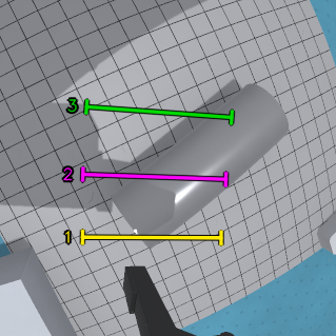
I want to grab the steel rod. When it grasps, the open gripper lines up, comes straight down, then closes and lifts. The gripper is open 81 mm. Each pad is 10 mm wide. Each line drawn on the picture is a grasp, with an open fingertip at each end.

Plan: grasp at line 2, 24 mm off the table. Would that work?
No.
